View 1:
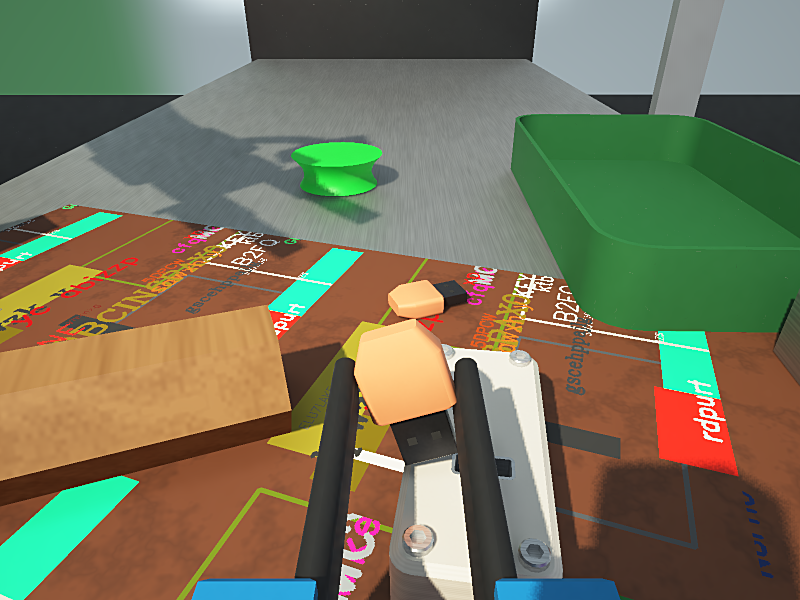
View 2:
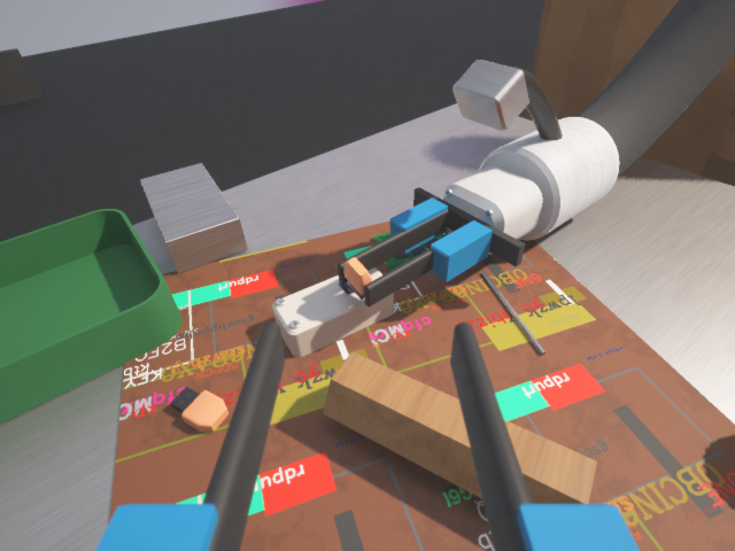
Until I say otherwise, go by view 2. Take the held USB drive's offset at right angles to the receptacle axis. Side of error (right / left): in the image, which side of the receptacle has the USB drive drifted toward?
Right

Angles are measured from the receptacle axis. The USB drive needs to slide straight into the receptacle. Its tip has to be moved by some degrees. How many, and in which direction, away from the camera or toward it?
20 degrees, toward the camera.

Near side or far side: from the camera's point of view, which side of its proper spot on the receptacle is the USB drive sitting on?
Near side

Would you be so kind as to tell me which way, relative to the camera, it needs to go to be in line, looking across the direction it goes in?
Away from the camera

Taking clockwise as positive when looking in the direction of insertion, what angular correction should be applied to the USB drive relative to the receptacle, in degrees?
8°

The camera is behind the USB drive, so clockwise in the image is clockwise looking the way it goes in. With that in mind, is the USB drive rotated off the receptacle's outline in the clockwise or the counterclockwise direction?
It's rotated off in the counterclockwise direction.
